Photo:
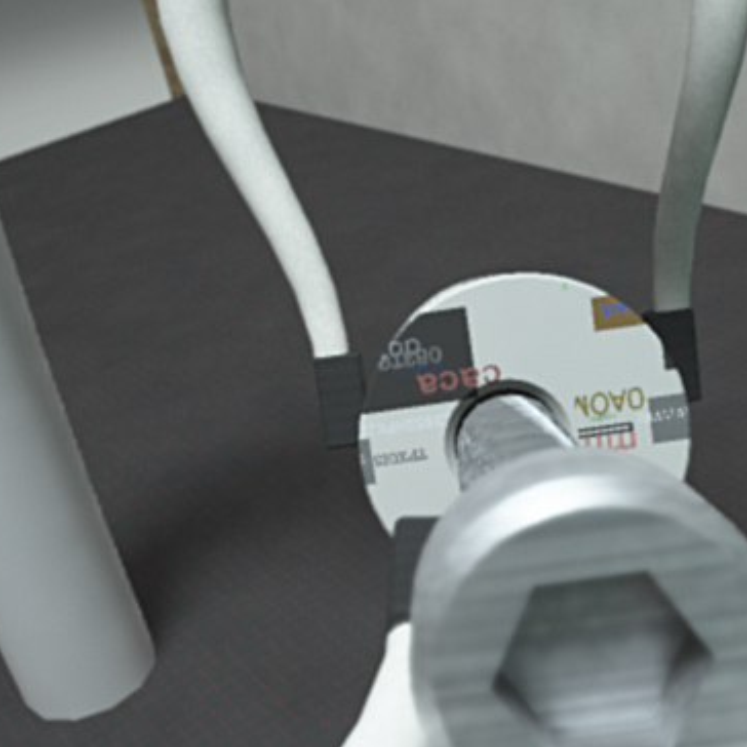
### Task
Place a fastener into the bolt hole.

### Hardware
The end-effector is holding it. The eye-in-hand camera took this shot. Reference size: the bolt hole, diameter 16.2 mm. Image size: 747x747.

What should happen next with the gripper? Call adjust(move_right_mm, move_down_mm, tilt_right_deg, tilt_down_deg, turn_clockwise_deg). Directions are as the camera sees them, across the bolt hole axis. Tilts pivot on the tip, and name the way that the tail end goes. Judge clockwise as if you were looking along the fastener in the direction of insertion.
adjust(0.0, -0.1, 0, 0, 0)
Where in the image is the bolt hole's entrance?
[508, 443]
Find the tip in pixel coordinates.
[510, 447]
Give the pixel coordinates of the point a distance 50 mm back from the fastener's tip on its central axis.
[538, 515]
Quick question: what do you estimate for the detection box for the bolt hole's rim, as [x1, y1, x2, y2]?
[454, 389, 562, 496]
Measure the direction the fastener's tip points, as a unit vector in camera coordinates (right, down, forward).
[0.01, -0.17, 0.98]
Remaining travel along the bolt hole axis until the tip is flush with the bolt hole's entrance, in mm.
Hard to tell when looking along the axis: roughly 0 to 19 mm. A side view would settle it.
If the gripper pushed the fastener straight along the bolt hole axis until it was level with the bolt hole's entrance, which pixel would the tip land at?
[508, 444]
